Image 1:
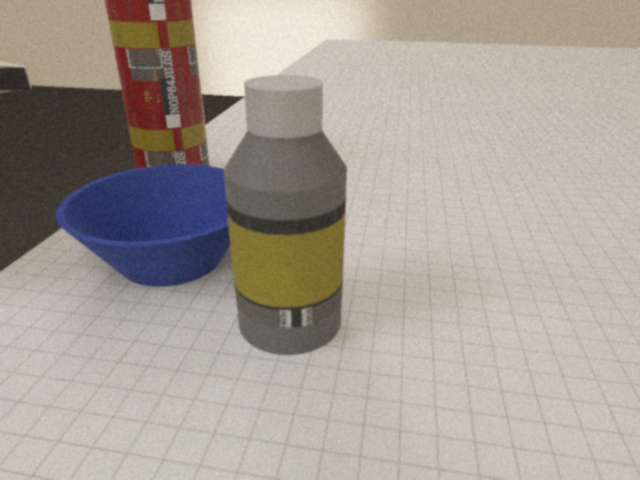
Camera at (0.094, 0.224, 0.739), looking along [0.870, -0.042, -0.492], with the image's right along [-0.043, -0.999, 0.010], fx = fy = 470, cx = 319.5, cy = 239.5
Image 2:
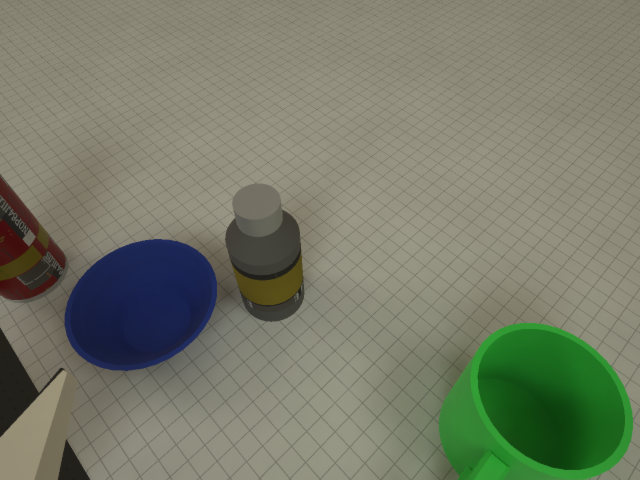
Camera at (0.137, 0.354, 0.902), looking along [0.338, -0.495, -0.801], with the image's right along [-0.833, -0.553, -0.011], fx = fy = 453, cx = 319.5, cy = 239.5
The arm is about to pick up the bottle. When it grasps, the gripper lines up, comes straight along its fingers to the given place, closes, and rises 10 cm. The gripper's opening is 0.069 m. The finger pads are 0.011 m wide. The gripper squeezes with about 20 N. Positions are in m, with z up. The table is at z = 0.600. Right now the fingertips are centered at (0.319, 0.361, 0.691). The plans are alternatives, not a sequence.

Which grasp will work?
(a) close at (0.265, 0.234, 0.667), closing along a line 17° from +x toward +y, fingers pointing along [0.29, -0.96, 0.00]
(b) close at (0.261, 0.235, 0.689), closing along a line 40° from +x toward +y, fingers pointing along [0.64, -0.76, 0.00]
(a)
